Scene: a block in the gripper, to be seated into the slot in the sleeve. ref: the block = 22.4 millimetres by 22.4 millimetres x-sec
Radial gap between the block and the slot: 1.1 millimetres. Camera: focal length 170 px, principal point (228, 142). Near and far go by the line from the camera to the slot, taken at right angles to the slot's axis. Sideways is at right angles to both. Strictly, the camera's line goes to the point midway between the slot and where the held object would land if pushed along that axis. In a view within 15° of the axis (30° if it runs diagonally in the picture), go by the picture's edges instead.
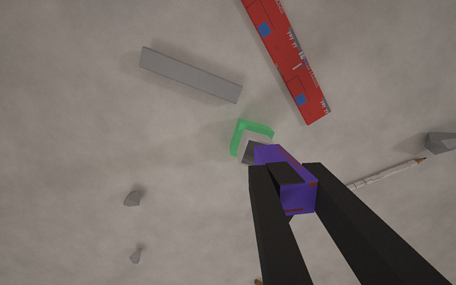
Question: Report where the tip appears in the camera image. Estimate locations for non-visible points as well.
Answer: (266, 156)

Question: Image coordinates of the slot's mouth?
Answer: (257, 154)

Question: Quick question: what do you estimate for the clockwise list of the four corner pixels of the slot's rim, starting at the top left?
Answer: (249, 139), (273, 146), (264, 168), (240, 162)

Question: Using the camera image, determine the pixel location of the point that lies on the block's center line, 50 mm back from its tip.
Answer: (288, 187)

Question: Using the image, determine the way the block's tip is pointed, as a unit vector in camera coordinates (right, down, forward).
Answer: [-0.07, -0.32, 0.94]

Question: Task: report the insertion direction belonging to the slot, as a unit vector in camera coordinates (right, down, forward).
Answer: [-0.02, -0.33, 0.94]

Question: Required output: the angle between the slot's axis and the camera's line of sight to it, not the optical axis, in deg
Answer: 25.8°

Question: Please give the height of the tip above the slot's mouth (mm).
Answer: 7 mm

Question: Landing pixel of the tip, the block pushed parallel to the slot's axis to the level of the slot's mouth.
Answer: (264, 153)

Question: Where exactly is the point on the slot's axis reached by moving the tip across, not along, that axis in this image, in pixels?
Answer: (258, 157)

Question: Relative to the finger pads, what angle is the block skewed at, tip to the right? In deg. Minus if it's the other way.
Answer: -5.7

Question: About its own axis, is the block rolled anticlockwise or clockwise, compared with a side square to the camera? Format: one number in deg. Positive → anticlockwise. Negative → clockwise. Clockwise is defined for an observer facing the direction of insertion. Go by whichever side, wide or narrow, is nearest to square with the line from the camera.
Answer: -32.7

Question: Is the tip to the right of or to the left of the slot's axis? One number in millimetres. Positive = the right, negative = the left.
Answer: 7

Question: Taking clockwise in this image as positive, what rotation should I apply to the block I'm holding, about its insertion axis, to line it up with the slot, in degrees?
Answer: +20.0°

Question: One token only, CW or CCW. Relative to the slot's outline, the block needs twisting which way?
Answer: CW

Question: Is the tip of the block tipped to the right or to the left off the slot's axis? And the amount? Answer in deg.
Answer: left, 2.9°

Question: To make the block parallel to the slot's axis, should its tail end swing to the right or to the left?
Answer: left
